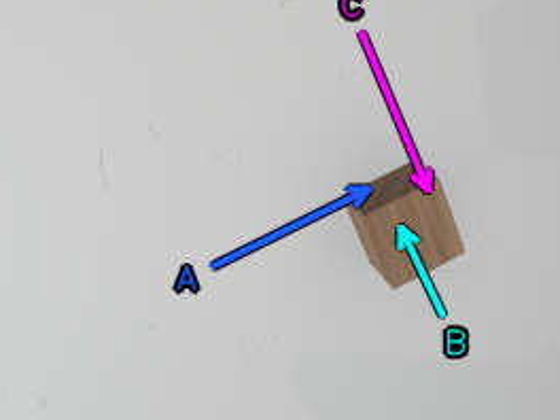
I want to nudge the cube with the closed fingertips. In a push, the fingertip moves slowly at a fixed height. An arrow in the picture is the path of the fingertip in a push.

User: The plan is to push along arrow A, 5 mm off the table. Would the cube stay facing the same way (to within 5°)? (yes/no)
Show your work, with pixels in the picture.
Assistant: The push goes from (213, 265) to (368, 189).
In the picture, it goes mostly right.
The center of mass is at (402, 223). Projected to the push's height, it's at (393, 216).
The push's line passes above the center of mass.
Pushing right, above the center of mass, turns it clockwise.
Answer: no
